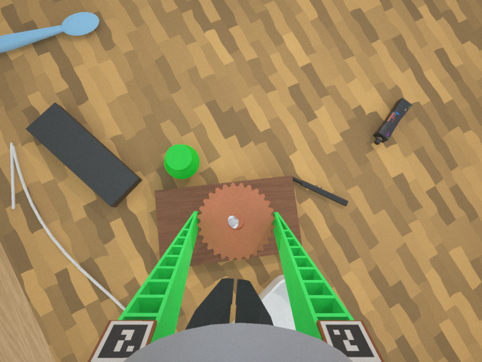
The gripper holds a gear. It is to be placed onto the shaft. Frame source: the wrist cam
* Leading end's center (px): (236, 220)
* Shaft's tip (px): (232, 222)
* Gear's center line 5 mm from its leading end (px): (236, 221)
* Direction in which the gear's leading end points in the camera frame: [-0.03, 0.01, 1.00]

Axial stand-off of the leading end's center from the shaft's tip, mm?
Hard to tell when looking along the axis: roughly 14 to 37 mm. A look from the side would settle it.
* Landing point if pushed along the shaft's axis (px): (234, 219)

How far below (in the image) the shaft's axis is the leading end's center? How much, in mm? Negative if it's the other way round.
-2
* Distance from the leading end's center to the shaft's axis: 3 mm
